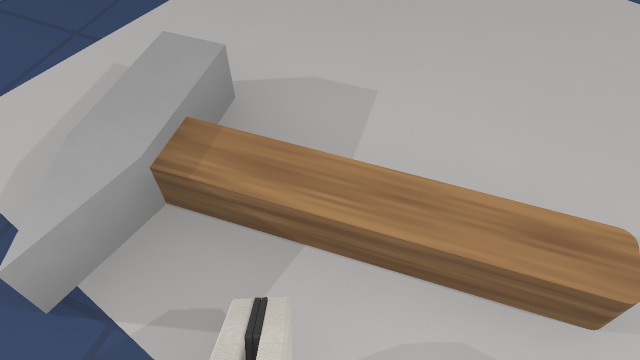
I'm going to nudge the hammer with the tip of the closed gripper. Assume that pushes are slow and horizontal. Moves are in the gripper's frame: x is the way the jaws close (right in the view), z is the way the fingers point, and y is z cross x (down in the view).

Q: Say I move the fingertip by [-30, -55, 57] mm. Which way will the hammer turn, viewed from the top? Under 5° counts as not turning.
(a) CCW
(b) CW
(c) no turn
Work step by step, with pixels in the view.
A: The push goes from [262, 332] to [191, 126].
In the view, it goes mostly up.
The center of mass is at [163, 143].
The push's line passes right of the center of mass.
Pushing up, right of the center of mass, turns it counterclockwise.
Answer: a

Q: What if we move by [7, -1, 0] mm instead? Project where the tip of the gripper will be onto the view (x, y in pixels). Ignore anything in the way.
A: [287, 327]
